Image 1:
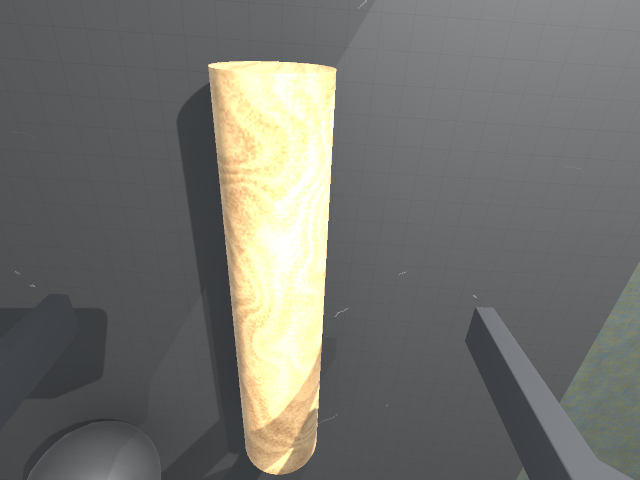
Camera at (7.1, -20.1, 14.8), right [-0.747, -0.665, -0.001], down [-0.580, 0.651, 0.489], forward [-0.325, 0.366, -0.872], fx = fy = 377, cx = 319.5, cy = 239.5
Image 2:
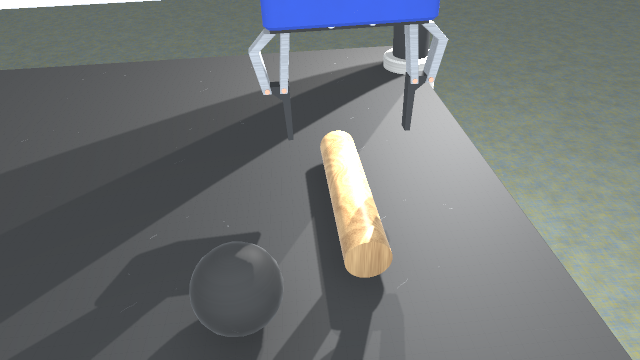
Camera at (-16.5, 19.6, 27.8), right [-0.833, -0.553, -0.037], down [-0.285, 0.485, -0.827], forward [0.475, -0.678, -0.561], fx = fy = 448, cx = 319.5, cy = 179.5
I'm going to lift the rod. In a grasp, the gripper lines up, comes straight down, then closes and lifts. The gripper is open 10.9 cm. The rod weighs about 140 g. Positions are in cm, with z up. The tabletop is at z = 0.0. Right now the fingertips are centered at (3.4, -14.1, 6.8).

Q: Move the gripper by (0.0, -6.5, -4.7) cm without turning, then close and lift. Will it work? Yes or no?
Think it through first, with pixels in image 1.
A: Open fingertips: (245, 98) and (582, 112)
Their height above the table: 2.1 cm
Way in: a finger hits the rod at (234, 84).
Answer: No

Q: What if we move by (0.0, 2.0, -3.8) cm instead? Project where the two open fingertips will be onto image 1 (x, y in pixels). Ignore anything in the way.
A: (108, 278) and (393, 287)

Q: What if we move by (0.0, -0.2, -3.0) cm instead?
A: (127, 251) and (443, 262)
